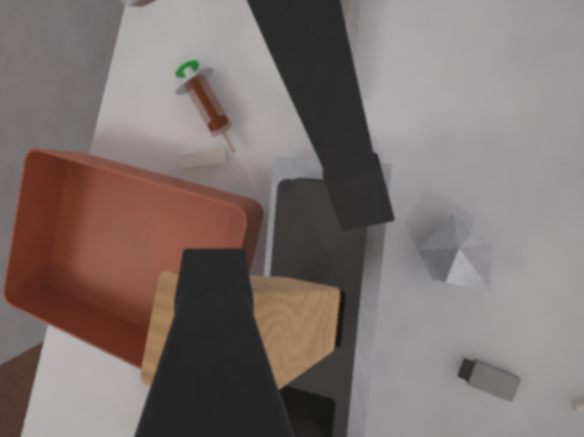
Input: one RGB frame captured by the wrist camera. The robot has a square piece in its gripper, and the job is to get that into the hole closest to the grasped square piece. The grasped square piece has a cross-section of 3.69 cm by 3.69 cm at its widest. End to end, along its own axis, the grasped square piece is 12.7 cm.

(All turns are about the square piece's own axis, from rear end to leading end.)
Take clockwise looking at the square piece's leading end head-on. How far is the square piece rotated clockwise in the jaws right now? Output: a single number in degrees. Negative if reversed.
5.4
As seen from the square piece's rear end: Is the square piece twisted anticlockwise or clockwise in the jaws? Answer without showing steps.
Anticlockwise
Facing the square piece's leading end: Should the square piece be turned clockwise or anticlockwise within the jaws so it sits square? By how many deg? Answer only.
Anticlockwise, 5.4 degrees
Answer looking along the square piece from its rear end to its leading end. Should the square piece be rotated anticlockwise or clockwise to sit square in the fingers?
Clockwise
